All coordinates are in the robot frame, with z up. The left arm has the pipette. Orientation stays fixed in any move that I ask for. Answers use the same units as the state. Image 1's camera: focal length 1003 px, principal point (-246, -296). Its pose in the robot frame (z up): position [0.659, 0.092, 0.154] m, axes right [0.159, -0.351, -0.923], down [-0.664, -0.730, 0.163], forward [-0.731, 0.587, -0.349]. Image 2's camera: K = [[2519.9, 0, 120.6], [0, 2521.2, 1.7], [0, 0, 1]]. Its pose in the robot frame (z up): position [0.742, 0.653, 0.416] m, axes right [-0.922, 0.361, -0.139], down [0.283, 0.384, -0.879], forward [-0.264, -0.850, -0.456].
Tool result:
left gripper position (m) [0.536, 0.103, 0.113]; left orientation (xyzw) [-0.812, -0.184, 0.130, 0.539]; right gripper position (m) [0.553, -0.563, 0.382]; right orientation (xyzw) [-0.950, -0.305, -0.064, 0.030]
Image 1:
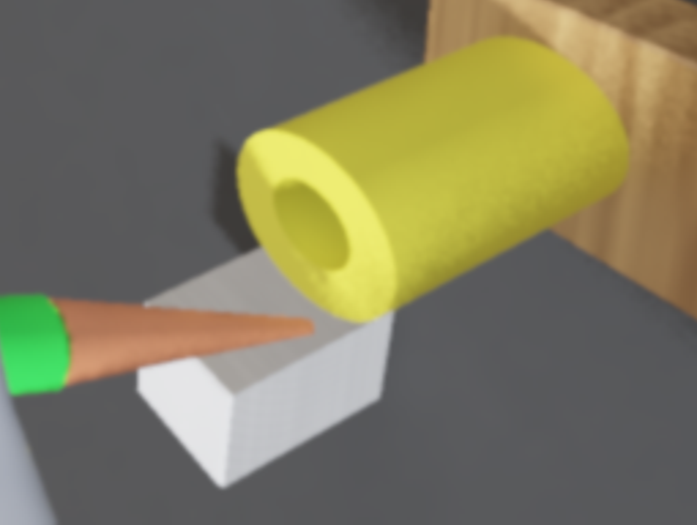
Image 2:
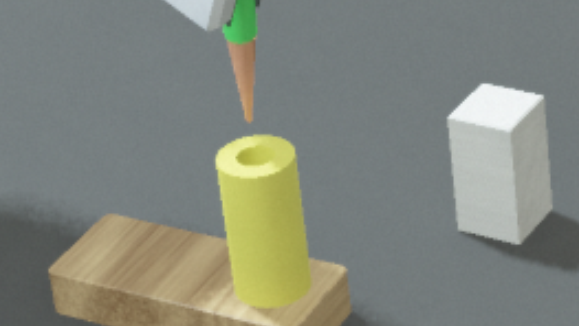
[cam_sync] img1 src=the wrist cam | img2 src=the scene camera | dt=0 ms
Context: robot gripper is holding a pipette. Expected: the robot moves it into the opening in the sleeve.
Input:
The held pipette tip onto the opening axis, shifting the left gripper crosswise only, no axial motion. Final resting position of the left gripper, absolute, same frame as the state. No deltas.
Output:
[0.539, 0.112, 0.113]
